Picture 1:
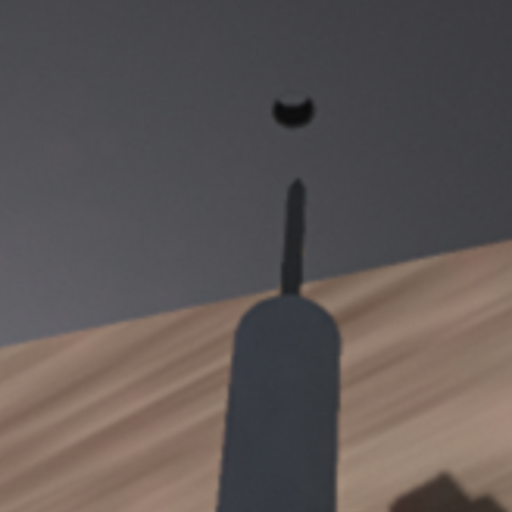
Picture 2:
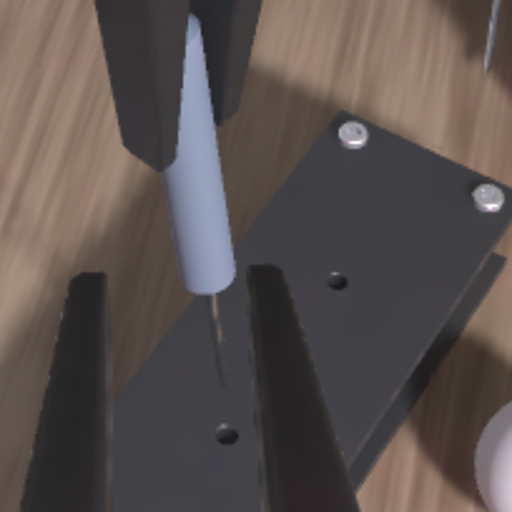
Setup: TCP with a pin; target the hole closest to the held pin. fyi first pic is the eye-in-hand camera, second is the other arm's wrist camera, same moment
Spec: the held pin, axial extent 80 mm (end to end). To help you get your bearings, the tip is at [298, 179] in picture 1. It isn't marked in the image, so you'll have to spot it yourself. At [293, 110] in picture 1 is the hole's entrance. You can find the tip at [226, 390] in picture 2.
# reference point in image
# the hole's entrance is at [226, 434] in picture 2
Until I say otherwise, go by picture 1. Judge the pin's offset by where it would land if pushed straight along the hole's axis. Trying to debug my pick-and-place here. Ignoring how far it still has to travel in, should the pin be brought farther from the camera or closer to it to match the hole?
Farther
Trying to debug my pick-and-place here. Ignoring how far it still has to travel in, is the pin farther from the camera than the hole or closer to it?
Closer
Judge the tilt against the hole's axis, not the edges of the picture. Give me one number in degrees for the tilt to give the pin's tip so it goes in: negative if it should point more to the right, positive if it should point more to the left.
+3°
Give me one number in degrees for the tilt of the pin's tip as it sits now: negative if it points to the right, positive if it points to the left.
-3°
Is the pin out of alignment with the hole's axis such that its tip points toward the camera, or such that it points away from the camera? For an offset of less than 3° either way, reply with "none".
Away
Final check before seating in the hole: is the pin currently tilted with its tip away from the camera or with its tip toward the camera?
It is tilted with its tip 9° away from the camera.
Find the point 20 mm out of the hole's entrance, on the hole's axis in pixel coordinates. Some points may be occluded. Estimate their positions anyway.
[303, 237]
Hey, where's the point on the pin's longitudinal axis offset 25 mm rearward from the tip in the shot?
[289, 315]
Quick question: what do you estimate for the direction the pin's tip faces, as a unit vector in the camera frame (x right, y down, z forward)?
[0.07, -0.58, 0.81]
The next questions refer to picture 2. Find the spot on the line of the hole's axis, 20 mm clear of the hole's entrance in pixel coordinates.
[234, 367]
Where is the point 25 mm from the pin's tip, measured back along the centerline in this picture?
[210, 292]
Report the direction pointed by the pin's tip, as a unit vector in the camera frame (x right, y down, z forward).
[0.15, 0.63, 0.76]
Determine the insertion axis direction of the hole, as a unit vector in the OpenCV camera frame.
[-0.01, 0.59, 0.81]
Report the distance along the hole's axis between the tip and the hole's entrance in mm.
12.5 mm
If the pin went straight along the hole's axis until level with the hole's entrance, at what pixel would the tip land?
[222, 432]
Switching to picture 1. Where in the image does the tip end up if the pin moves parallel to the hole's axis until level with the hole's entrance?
[292, 101]
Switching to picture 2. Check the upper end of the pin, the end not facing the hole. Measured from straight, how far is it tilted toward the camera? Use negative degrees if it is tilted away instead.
-2°
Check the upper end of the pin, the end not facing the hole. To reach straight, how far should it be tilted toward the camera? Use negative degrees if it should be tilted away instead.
2°
